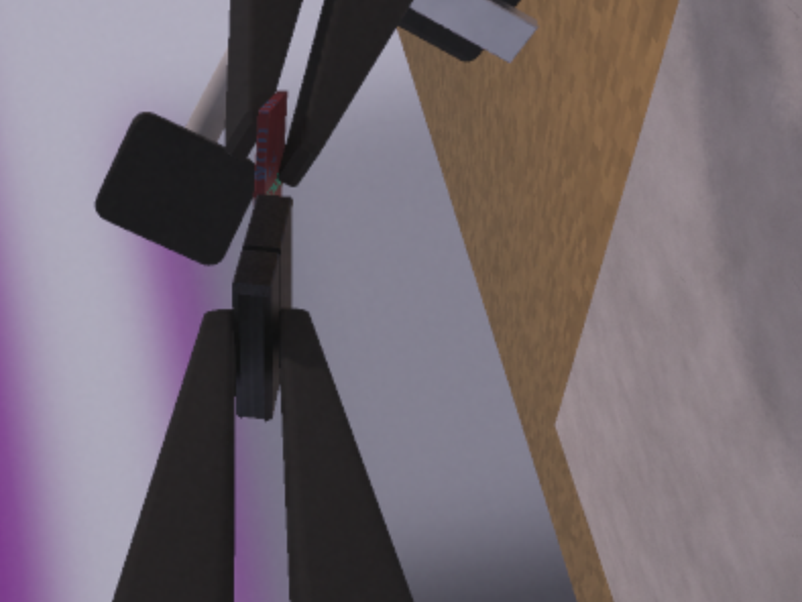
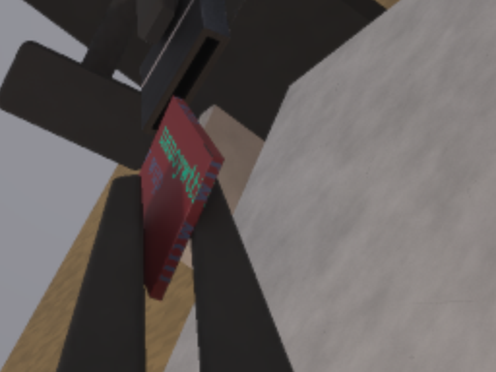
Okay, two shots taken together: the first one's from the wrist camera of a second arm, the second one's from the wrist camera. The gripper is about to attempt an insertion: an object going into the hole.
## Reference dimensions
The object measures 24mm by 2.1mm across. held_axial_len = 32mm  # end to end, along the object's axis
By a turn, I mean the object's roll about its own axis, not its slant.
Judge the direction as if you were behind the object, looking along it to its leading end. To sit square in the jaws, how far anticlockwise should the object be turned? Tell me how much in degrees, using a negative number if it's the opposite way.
26
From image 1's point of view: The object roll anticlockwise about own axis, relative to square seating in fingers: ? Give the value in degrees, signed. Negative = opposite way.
26
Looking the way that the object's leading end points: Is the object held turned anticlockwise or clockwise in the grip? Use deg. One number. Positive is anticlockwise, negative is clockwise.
-26
